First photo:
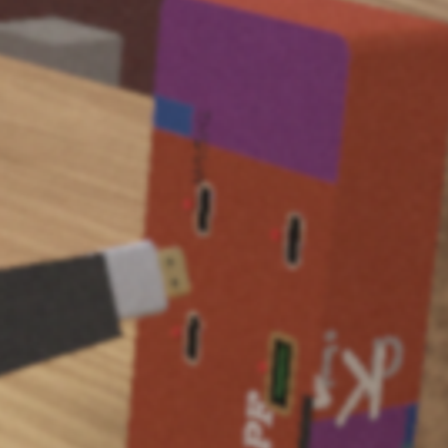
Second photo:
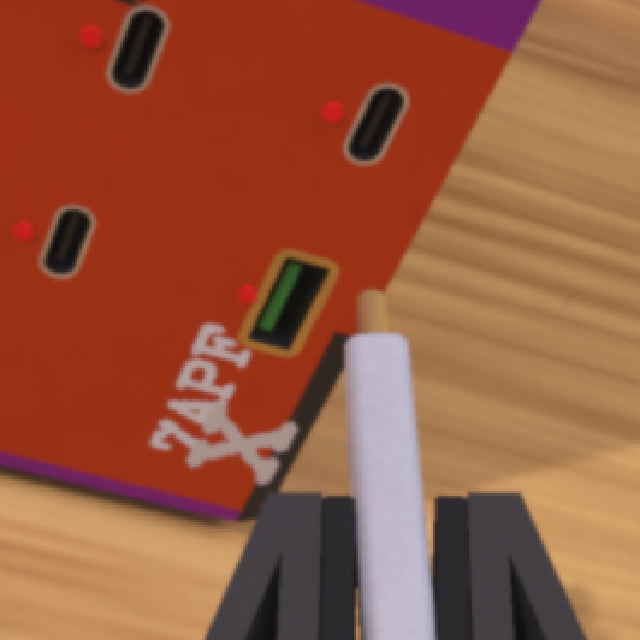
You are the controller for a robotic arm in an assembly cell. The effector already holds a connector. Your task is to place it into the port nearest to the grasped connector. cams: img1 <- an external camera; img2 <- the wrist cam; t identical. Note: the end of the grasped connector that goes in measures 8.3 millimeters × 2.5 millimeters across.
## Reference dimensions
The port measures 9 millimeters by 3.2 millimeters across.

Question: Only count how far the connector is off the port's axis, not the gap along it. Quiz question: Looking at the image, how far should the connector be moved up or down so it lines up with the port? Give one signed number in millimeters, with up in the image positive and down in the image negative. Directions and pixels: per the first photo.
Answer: +2.5 mm
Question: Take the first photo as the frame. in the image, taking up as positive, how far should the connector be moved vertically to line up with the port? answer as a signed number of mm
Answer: +2.5 mm
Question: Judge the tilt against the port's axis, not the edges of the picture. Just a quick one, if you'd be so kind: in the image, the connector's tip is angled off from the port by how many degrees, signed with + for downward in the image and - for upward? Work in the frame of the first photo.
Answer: -3°
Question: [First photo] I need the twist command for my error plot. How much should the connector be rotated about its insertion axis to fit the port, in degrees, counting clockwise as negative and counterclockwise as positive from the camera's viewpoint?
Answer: -22°
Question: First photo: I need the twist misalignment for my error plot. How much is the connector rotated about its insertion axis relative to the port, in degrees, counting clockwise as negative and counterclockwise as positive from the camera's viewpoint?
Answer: 22°
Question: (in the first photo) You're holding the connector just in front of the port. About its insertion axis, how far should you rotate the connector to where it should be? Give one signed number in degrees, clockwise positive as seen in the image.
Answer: +22°
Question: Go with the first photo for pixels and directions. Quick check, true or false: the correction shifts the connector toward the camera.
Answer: True
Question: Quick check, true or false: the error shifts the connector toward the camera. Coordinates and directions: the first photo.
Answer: False
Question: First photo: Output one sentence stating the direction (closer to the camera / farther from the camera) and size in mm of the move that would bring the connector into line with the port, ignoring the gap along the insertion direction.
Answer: Move it 0.8 mm closer to the camera.
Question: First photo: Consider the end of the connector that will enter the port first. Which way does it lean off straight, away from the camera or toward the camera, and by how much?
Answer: Away from the camera, 3°
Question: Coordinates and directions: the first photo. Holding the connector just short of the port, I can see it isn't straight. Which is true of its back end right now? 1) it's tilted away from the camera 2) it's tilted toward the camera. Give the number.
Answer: 2
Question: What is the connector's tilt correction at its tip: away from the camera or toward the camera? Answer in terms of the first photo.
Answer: The tip needs 3° toward the camera.
